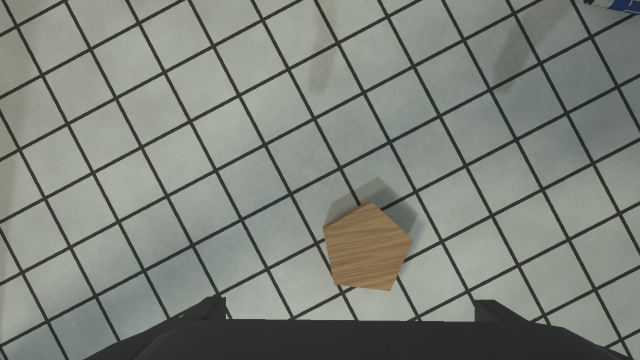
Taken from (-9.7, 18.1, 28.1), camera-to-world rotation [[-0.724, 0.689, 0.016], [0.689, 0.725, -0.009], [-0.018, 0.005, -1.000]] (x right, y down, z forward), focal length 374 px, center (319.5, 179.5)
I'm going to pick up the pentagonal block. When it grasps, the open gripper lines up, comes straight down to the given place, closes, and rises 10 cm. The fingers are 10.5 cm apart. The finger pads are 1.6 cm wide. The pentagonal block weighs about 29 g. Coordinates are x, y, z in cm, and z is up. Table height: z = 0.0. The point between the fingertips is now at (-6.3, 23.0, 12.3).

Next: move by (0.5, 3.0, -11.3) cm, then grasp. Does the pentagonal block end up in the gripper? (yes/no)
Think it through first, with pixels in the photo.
Open fingertips: (290, 293) and (436, 294)
Their height above the table: 1.0 cm
Way in: clear.
The fingers overlap it by 0.8 cm from their tips.
They meet a corner or a slope.
That's too steep for friction to hold.
Answer: no
